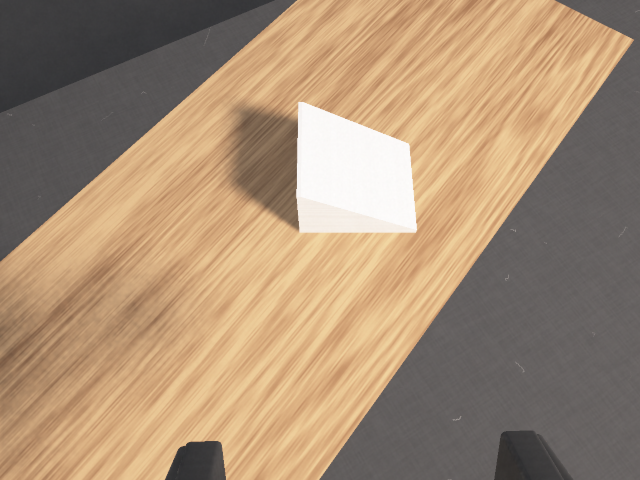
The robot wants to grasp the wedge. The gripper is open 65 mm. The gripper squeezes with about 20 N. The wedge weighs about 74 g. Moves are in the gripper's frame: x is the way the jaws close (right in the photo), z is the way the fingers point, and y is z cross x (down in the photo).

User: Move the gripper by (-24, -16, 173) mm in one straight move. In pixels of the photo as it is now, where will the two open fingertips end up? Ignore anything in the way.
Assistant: (229, 198) and (345, 195)

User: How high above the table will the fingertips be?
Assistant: 6 mm

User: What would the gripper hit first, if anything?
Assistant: The wedge
